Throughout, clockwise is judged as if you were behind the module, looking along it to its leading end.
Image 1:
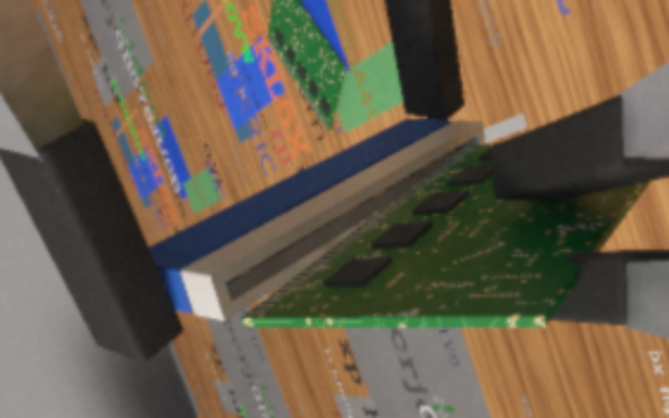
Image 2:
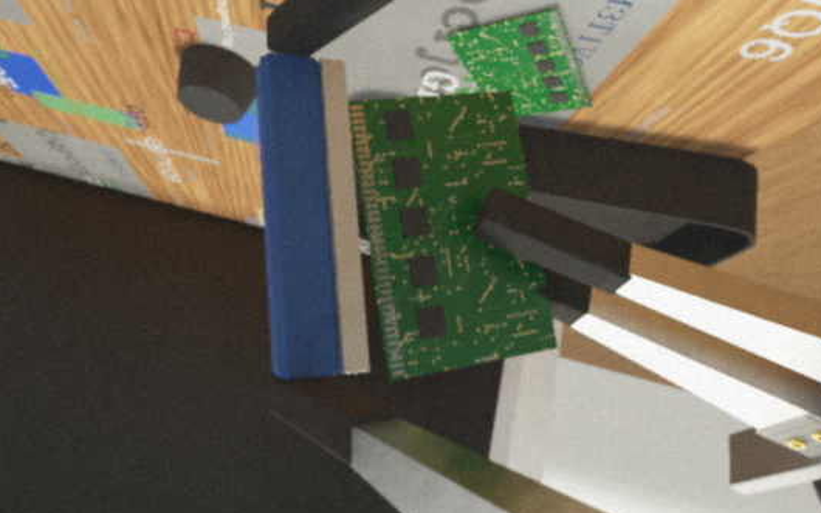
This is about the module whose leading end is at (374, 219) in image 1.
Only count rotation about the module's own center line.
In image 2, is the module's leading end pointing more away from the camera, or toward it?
toward
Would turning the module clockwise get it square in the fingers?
yes
